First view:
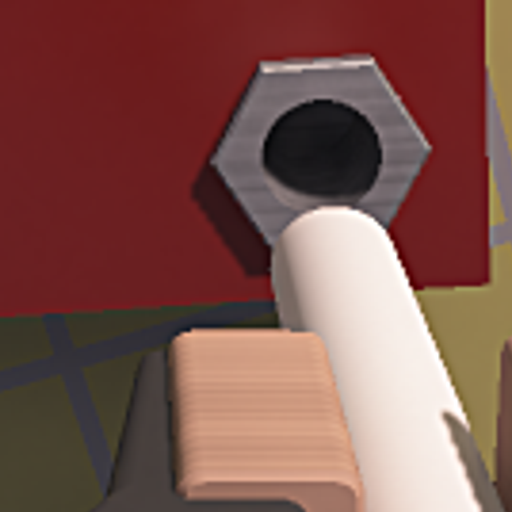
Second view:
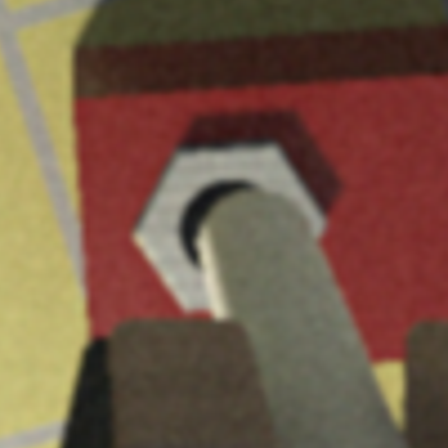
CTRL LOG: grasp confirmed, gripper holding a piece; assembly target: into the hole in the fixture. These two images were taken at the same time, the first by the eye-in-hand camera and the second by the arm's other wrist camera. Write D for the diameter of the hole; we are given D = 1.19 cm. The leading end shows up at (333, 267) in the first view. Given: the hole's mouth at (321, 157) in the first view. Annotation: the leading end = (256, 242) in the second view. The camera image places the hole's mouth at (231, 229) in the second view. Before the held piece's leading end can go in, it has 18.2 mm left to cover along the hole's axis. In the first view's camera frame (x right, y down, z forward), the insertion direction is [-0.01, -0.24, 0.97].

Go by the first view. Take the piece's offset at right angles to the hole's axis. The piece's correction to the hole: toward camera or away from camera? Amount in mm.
Toward camera, 4.3 mm.

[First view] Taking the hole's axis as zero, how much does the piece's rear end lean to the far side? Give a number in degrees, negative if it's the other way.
0

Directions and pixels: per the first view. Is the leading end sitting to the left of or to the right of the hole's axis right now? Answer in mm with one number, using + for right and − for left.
-2.2

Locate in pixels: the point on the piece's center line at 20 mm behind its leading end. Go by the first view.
(360, 354)

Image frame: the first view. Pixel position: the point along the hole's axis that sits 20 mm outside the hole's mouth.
(344, 222)

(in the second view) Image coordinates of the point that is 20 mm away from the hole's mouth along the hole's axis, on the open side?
(249, 294)

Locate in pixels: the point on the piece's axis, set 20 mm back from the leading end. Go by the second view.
(280, 317)

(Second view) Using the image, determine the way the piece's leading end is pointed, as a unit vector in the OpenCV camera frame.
[-0.01, -0.24, 0.97]

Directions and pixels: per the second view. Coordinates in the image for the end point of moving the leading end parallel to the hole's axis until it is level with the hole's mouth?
(238, 188)

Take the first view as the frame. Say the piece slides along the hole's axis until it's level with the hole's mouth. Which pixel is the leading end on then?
(313, 204)

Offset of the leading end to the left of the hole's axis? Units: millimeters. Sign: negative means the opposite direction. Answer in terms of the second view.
-2.1
